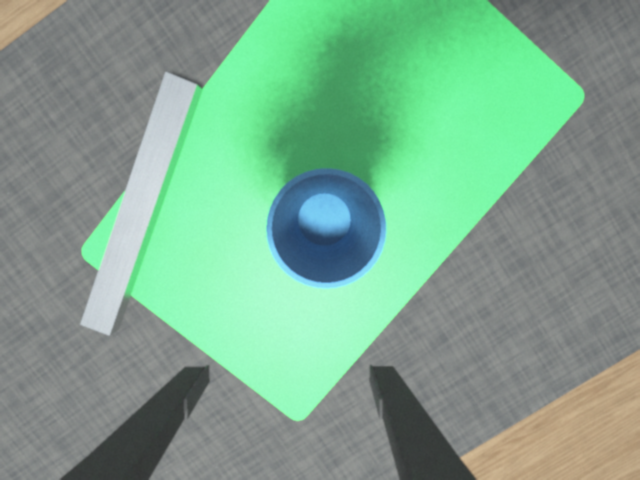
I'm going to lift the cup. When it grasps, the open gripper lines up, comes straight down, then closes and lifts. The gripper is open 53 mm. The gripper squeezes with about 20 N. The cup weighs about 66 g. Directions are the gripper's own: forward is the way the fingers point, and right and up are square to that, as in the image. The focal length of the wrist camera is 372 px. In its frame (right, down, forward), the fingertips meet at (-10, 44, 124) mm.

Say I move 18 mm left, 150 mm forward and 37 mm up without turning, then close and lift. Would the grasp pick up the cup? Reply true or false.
true

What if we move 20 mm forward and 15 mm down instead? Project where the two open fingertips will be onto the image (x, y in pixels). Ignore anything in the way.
(226, 386) and (361, 385)

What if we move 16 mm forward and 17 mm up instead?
(220, 309) and (364, 309)

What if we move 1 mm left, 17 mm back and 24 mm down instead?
(192, 477) and (371, 477)

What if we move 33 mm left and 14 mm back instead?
(82, 396) and (263, 396)

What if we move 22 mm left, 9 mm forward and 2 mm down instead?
(156, 365) and (305, 364)

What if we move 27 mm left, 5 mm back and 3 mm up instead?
(118, 373) and (285, 372)

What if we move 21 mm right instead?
(273, 373) and (432, 372)

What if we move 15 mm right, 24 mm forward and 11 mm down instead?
(266, 370) and (398, 370)
